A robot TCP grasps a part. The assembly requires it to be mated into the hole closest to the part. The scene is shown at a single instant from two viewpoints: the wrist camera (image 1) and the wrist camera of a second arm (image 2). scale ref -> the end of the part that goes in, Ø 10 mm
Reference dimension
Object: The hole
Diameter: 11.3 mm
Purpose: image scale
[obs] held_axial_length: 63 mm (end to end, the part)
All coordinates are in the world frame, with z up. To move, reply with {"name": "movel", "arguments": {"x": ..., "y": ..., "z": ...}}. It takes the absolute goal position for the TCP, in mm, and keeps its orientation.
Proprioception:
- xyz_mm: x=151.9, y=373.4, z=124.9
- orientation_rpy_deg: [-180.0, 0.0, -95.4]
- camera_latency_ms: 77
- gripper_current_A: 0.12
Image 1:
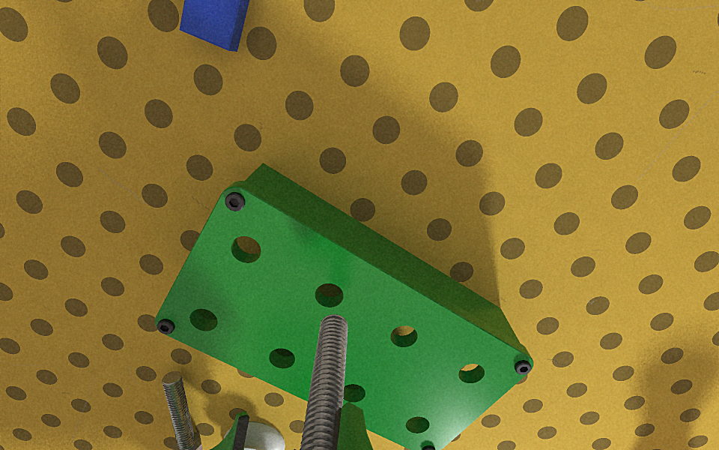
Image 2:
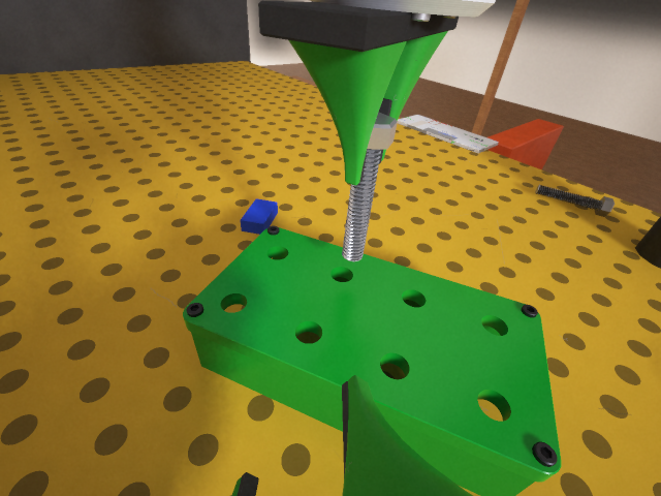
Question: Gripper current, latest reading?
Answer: 0.12 A

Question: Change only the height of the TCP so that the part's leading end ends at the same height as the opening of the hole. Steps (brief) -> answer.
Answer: Now at x=151.9, y=373.4, z=124.9
Move by x=0.0, y=0.0, z=-14.1
x: 151.9 + 0.0 = 151.9
y: 373.4 + 0.0 = 373.4
z: 124.9 - 14.1 = 110.8
Answer: {"name": "movel", "arguments": {"x": 151.9, "y": 373.4, "z": 110.8}}
